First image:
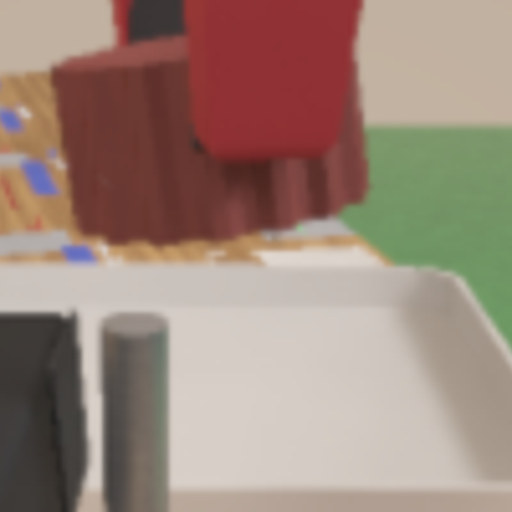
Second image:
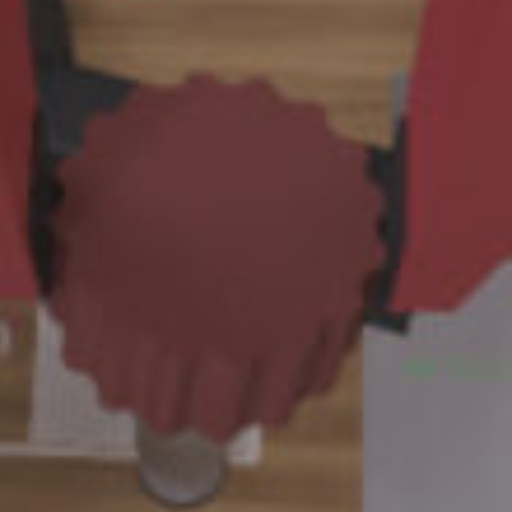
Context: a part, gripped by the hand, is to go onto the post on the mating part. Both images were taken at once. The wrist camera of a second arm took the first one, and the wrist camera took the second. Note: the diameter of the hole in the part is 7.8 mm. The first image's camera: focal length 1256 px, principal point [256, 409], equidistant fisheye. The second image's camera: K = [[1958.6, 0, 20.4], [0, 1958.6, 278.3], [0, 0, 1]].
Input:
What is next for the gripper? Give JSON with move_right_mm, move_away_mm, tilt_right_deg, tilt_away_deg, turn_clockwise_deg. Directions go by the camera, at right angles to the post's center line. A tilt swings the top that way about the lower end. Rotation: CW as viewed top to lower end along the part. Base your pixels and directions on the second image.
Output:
{"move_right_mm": -2.7, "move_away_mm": 10.3, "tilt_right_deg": -5, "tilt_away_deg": -8, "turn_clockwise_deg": 0}
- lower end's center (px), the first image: [222, 206]
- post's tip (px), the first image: [134, 322]
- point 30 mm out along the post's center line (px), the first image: [135, 42]
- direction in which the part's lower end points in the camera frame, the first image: [0.12, 0.92, 0.37]
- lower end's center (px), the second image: [203, 299]
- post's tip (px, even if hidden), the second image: [178, 248]
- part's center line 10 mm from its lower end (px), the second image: [212, 252]
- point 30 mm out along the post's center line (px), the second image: [176, 132]
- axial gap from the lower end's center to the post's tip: 11.6 mm
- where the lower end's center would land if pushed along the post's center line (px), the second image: [202, 337]
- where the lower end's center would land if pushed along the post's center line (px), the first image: [220, 307]
